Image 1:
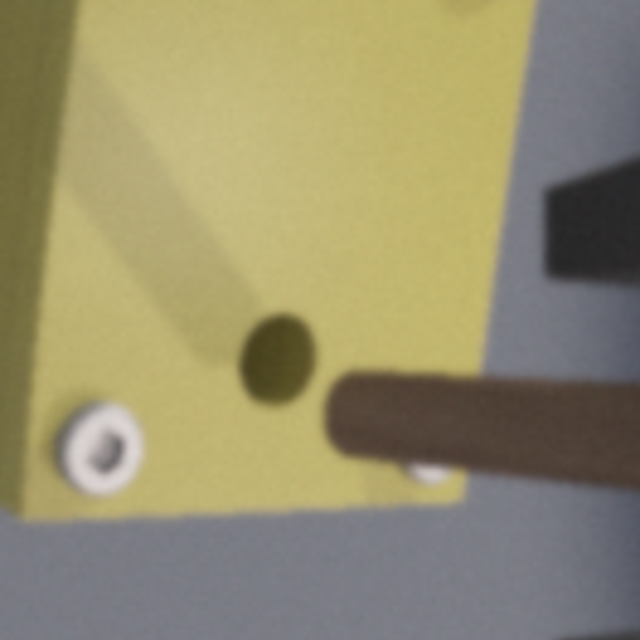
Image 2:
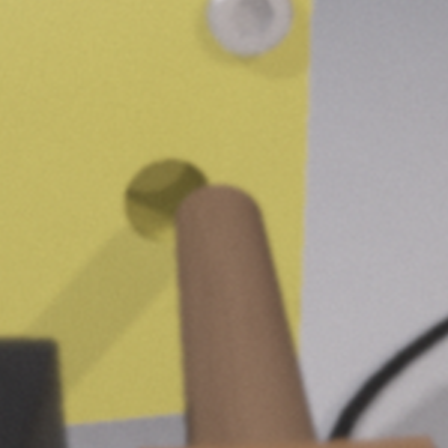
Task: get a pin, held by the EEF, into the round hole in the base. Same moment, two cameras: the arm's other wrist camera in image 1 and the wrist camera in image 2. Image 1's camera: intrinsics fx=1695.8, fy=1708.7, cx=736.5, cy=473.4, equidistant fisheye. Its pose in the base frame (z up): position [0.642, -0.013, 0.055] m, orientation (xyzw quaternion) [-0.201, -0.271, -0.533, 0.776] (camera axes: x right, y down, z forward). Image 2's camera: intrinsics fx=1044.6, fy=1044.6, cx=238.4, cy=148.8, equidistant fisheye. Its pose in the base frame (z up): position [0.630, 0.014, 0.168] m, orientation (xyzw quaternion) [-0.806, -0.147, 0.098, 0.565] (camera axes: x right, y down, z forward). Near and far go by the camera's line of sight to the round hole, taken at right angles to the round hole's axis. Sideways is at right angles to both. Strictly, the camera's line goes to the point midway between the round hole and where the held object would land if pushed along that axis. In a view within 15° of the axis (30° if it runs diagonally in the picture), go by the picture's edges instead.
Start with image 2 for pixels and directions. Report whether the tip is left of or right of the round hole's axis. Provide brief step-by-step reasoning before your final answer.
Tip at [219, 225], round hole at [168, 201]
Gap along the axis ≈ 9.1 mm
Pushed straight in, it lands at [196, 182]
Its miss has a component of 33.6 px right
Scale that way ≈ 11.74 px/mm
Offset = 33.6 / 11.74 = 2.9 mm
Answer: right

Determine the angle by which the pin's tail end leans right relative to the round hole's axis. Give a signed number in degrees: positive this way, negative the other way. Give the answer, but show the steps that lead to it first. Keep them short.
Tip at [219, 225]
20 mm back along its center line: [239, 362]
If it were straight, that would be at [288, 358]
The difference has a component of 46.1 px left
At about 16.62 px/mm, that's 46.1 / 16.62 = 2.8 mm
Its tail end leans asin(2.8 / 20) = 8° that way, so its tip points right
Answer: -8

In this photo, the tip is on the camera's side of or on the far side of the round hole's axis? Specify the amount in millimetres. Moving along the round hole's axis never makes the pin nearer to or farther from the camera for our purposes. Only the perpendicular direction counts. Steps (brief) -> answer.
Image 2: tip at [219, 225], round hole at [168, 201]
Image 1: tip at [357, 414], round hole at [278, 360]
Let g be the gap along the axis, d the offset away from image 2's camera, and s the offset to the right in image 2
s ≈ 2.9 mm
In image 2 it looks 3.3 mm out along the axis: 0.42 g + 0.91 d - 0.04 s = 3.3
In image 1 it looks 7.0 mm out along the axis: 0.59 g - 0.66 d + 0.47 s = 7.0
Solving: g = 9.1 mm, d = -0.4 mm
Answer: camera's side, 0.4 mm

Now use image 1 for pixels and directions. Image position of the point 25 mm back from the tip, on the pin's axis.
[588, 433]

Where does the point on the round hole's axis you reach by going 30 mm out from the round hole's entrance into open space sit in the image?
[530, 439]

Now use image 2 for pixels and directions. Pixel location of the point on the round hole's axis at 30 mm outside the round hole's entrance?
[251, 391]

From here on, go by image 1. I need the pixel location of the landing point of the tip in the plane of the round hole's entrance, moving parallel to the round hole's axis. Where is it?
[290, 391]
